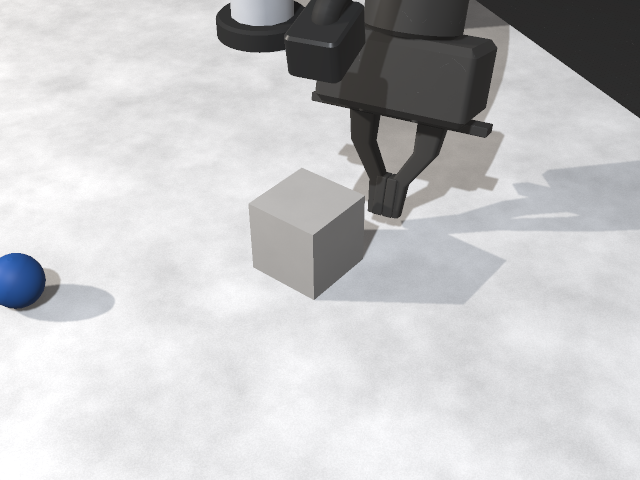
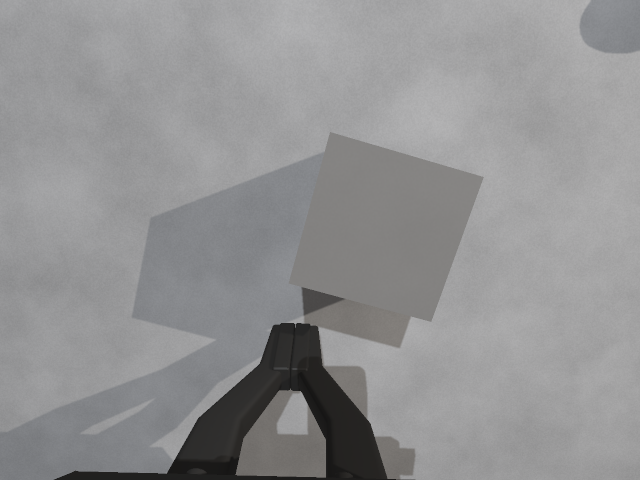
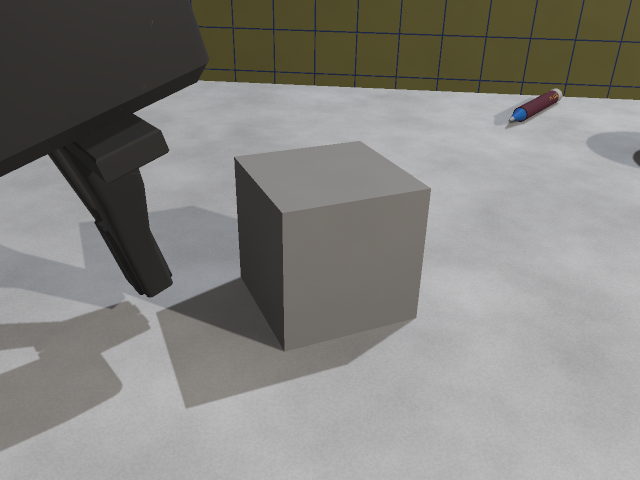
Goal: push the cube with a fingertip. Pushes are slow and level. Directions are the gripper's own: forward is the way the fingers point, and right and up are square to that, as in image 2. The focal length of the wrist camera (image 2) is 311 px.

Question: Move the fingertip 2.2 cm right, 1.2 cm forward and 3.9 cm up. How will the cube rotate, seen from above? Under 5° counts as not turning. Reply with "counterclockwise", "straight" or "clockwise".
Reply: straight
